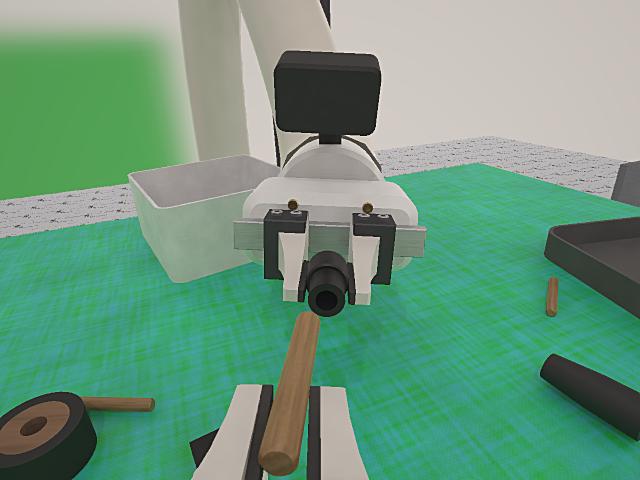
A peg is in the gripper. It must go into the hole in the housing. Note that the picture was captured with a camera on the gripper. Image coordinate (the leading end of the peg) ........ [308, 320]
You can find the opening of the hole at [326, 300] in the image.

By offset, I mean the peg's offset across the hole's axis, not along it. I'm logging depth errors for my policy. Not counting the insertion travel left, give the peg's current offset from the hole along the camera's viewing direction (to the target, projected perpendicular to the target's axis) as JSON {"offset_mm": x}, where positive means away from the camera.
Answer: {"offset_mm": -0.9}

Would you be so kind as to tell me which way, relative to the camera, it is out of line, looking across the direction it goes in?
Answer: Toward the camera

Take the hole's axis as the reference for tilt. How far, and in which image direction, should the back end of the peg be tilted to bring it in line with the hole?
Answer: 3° to the right

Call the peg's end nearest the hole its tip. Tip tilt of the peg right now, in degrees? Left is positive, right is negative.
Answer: -3°

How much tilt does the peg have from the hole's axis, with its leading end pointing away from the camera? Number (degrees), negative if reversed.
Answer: 3

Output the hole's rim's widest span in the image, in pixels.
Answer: 22

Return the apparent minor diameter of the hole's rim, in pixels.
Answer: 20

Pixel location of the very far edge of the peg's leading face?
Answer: [307, 329]

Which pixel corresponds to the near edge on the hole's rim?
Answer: [327, 290]

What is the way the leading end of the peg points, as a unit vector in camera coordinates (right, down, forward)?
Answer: [0.08, -0.29, 0.96]

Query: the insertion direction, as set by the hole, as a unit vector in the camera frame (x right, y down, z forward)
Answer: [0.03, -0.33, 0.94]

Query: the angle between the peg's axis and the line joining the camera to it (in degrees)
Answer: 29

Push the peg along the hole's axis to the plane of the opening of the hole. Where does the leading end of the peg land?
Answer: [311, 296]

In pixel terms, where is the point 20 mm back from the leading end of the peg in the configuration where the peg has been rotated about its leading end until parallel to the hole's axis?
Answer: [302, 369]
